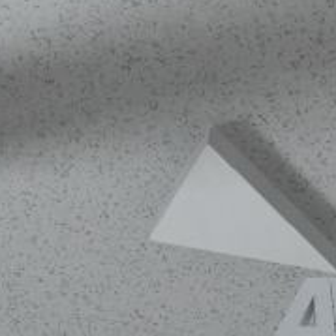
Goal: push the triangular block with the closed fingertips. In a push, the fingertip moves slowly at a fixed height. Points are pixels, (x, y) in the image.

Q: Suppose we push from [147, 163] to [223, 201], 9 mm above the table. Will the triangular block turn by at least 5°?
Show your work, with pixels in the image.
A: In the image, it goes mostly right.
The center of mass is at [234, 208].
The push's line passes through the center of mass.
Pushing right, through the center of mass, slides it with almost no turn.
Answer: No.
